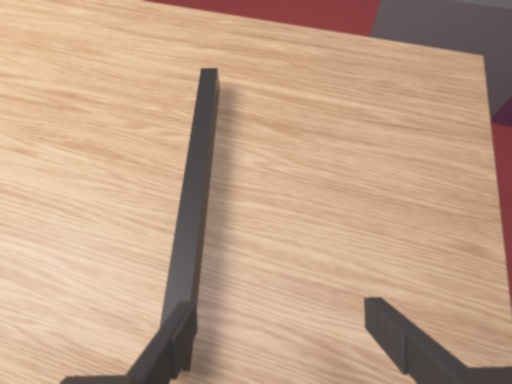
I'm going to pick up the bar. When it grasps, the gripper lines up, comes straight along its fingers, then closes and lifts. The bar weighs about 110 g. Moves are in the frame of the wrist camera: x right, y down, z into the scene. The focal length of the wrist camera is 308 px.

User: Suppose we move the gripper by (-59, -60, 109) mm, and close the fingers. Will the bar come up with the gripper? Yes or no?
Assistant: Yes

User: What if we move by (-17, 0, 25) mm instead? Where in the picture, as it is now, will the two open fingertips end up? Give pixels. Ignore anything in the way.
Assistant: (175, 298) and (317, 294)

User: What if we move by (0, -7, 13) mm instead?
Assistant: (202, 292) and (355, 289)
